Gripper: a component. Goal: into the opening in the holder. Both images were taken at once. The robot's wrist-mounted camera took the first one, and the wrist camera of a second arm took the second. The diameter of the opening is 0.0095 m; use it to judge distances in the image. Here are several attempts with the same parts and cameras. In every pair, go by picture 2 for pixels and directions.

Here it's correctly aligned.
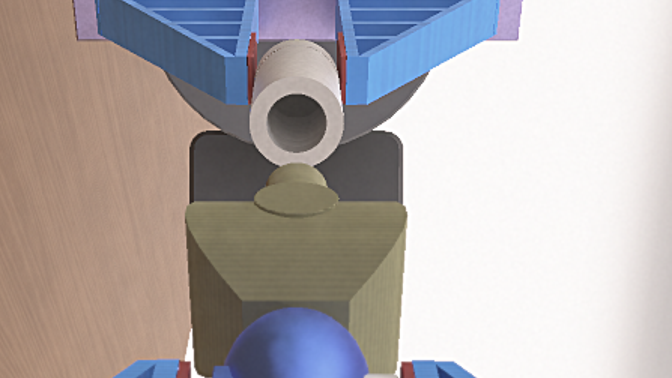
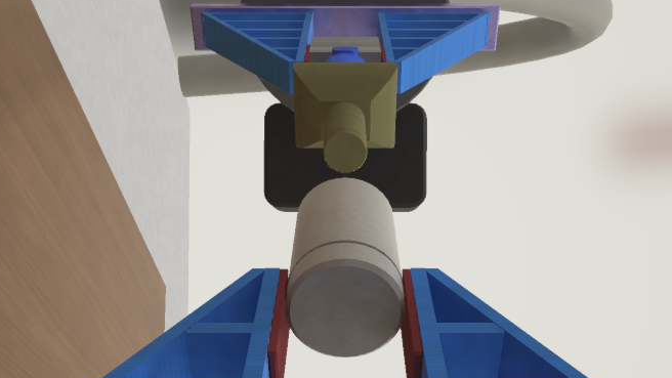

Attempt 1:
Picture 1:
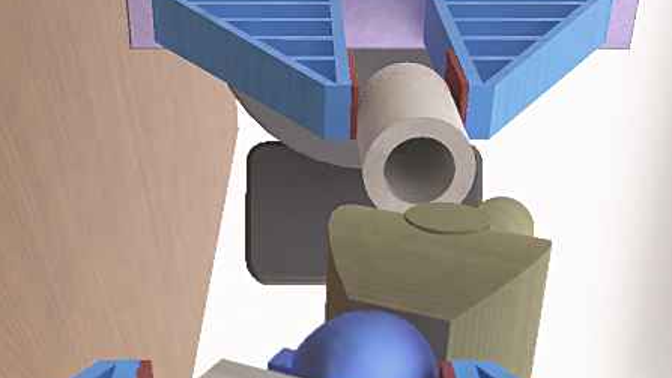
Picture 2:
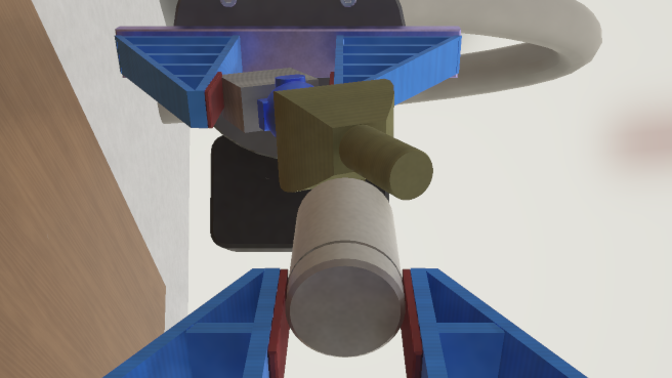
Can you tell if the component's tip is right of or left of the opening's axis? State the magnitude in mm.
right, 11.0 mm
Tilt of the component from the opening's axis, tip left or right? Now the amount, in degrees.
right, 26°
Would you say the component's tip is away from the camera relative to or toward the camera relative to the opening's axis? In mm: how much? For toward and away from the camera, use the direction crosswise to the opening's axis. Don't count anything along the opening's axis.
toward, 3.6 mm
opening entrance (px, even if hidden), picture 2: (345, 222)
